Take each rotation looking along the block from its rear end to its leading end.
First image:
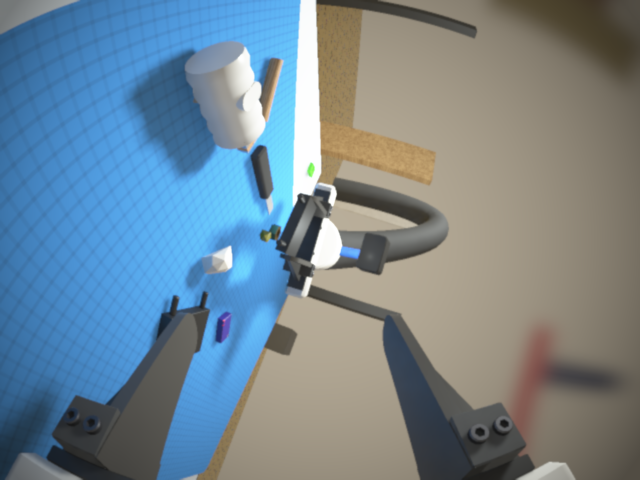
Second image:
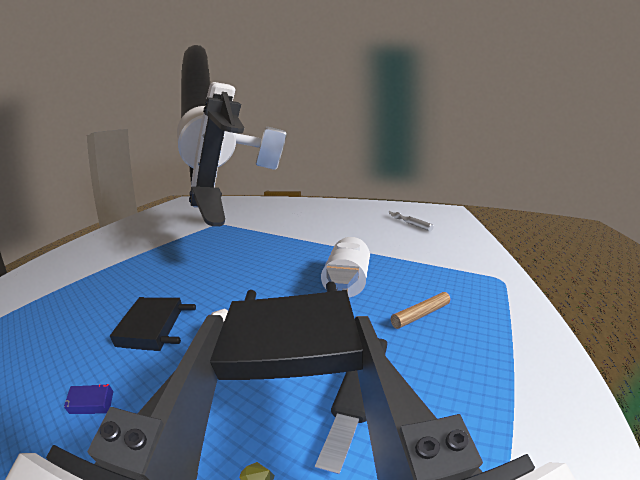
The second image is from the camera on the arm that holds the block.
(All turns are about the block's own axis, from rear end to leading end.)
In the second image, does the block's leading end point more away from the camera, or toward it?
Away
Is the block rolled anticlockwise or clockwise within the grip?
Anticlockwise
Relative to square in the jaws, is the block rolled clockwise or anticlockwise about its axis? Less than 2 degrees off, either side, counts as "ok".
Anticlockwise
